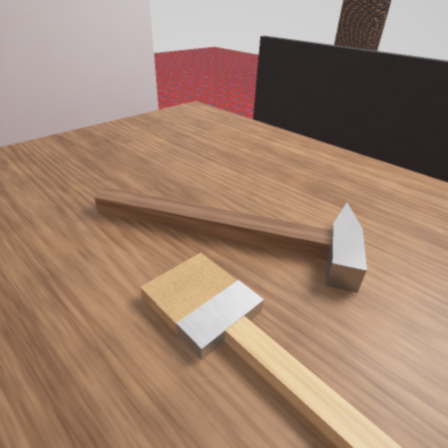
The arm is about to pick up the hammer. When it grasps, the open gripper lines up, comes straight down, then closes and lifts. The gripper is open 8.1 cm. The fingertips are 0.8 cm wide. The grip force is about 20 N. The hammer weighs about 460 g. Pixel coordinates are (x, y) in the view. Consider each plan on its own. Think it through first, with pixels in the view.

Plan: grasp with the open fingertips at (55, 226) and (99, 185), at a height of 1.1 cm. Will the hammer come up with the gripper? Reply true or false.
Way in: clear.
Between the pads: nothing. They close 0.9 cm to the side of it.
Answer: false

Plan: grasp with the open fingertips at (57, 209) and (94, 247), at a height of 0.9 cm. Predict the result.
Way in: clear.
Between the pads: nothing. They close 2.8 cm to the side of it.
Answer: The fingers miss it, and close on air.

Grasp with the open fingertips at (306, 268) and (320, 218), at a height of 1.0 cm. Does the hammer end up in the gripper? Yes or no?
Way in: clear.
The fingers overlap it by 1.0 cm from their tips.
Width at the pads: 2.3 cm
Once gripped, the pads press on it about 5° from head-on.
Weight: about 460 g
Center of mass: (323, 243), 1.0 cm horizontally from the middle of where it's gripped
The pads can hold that.
Answer: Yes
